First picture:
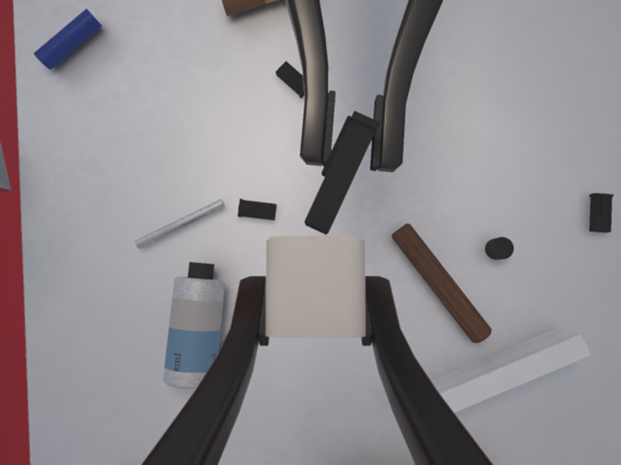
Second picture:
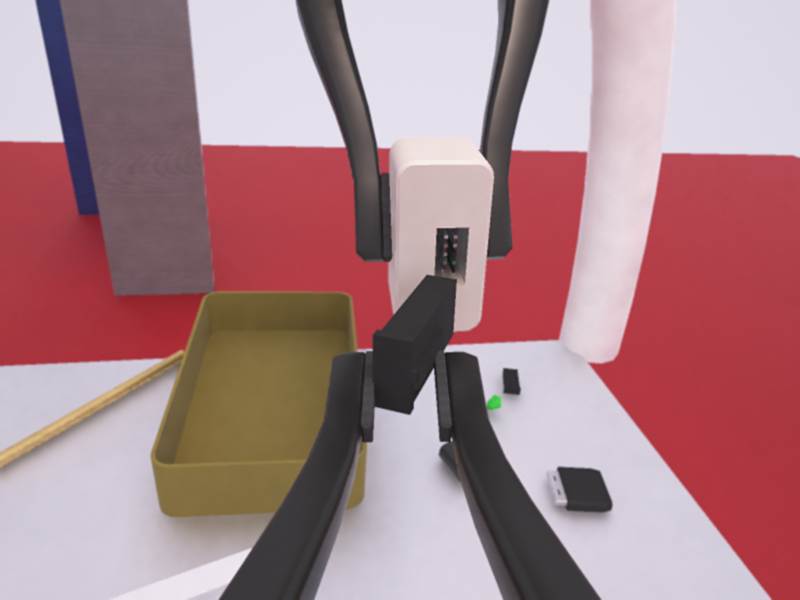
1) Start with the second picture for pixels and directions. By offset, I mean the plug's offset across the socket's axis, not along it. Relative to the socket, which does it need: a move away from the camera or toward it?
toward
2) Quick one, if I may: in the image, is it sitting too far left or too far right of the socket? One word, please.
left
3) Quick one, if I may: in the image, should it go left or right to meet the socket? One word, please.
right
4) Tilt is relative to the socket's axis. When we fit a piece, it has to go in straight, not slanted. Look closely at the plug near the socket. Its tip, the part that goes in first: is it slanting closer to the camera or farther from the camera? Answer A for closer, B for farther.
B
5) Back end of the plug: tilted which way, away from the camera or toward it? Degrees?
Toward the camera, 11°
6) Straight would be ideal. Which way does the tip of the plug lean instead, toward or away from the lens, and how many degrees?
Away from the lens, 11°
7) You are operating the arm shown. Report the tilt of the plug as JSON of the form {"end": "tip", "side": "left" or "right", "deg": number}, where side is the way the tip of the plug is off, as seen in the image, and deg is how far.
{"end": "tip", "side": "right", "deg": 22}
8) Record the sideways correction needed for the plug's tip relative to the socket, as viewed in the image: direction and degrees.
Left, 22°
